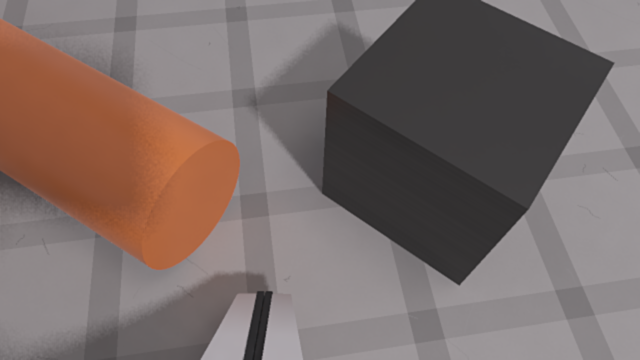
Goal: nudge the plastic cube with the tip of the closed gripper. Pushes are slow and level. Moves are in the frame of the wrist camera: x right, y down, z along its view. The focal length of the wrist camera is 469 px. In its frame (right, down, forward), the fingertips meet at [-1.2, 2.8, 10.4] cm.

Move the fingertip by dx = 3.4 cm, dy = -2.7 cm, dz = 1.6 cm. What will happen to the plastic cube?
It slides along with almost no turn.
